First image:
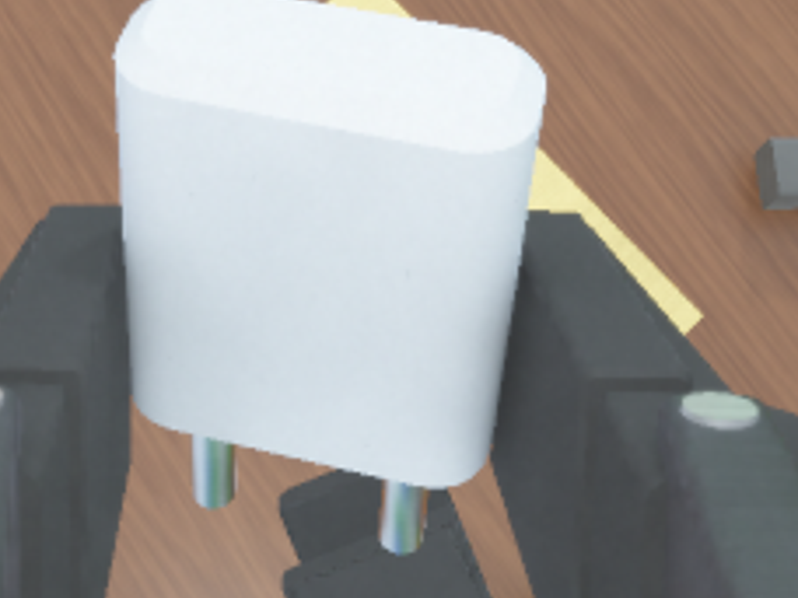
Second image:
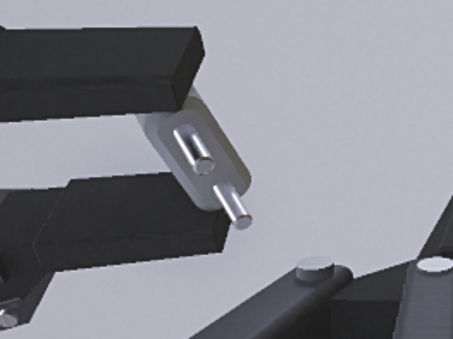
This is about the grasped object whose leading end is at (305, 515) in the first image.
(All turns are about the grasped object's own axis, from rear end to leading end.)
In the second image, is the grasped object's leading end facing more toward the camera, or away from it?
toward
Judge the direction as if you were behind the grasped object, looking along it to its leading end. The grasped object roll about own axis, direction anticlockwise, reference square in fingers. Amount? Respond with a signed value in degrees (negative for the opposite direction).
-15
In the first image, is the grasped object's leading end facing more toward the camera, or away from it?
away
